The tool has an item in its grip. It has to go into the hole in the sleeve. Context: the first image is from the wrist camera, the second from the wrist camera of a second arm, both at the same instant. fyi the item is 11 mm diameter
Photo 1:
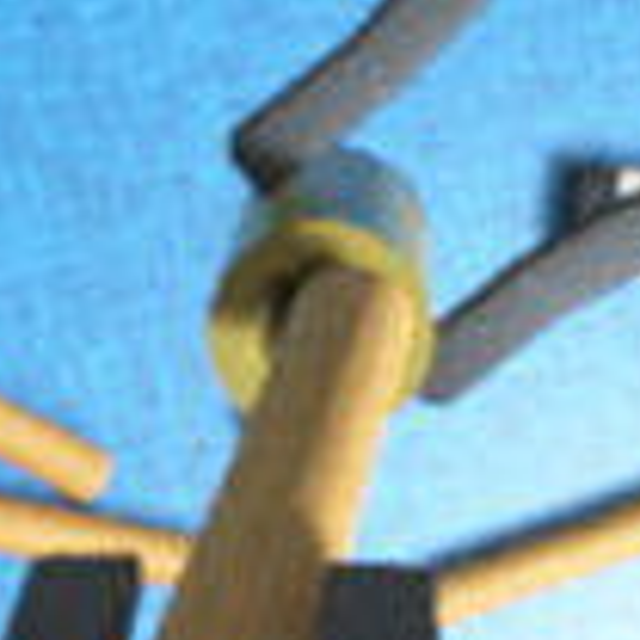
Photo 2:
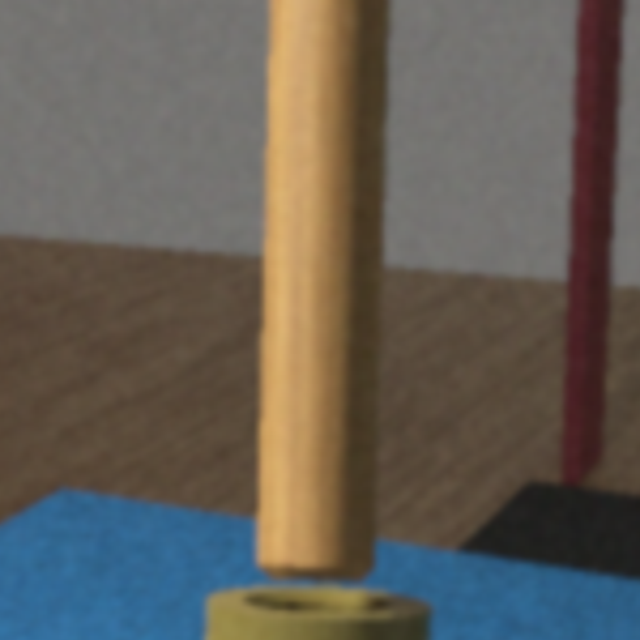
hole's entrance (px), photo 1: [319, 332]
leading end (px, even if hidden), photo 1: [354, 315]
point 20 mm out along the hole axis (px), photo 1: [310, 393]
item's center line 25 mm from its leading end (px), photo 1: [319, 416]
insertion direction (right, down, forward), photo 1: [0.05, -0.24, 0.97]
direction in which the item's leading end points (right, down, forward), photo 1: [0.15, -0.33, 0.93]
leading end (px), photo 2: [316, 581]
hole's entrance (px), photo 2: [319, 601]
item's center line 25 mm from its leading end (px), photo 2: [322, 312]
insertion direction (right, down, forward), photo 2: [-0.03, 0.99, 0.17]
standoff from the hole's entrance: 3 mm
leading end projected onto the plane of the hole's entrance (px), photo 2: [315, 607]
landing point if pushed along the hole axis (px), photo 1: [355, 308]
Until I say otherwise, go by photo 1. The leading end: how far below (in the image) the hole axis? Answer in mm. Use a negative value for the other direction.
-2
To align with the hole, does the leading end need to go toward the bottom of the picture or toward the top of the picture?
down
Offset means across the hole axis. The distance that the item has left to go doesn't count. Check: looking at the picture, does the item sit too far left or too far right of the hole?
Too far right
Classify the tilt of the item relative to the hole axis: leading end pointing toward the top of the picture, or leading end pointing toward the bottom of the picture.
up
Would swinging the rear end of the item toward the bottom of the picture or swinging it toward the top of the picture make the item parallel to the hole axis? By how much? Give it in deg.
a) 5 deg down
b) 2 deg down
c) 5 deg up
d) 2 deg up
c
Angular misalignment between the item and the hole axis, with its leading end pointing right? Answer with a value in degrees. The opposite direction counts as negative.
5
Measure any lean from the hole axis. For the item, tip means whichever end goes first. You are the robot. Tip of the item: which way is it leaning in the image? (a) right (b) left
a
